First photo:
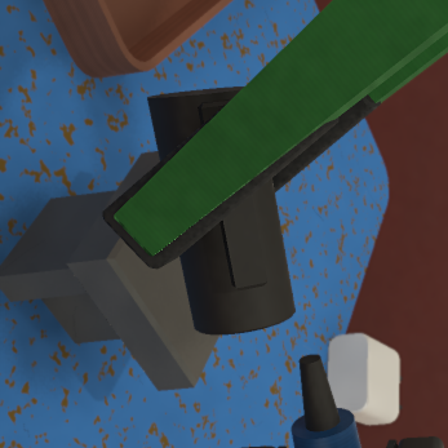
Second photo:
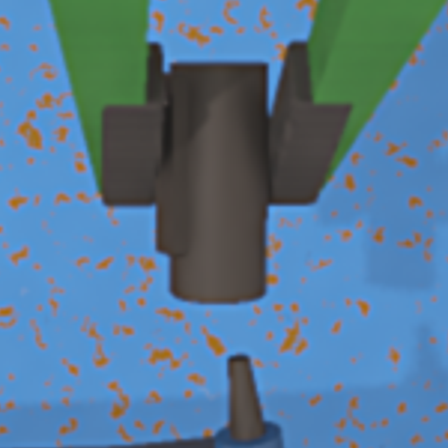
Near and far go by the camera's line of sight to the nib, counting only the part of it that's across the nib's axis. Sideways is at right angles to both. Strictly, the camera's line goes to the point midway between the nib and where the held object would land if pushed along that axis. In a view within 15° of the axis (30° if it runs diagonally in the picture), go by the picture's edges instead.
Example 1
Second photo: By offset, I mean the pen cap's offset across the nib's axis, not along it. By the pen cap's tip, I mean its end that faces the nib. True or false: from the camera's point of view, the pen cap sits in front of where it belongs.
False

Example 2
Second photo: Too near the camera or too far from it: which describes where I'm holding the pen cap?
Too far from it.

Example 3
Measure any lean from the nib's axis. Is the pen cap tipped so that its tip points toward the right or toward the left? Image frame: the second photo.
Its tip points toward the left.

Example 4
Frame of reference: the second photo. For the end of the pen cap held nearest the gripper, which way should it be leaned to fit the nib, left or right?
left

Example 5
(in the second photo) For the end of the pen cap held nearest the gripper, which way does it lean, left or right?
right

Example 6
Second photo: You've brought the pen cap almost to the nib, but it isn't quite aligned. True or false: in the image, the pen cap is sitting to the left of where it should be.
True

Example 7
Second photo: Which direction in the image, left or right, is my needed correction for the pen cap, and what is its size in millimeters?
Right, 2 mm

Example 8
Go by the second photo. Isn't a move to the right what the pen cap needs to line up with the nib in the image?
Yes

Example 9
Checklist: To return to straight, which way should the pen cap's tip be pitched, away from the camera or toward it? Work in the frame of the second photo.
The tip should be pitched 2° away from the camera.

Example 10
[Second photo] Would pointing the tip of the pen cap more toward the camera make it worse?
Yes

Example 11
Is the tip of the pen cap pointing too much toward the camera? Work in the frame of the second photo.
Yes
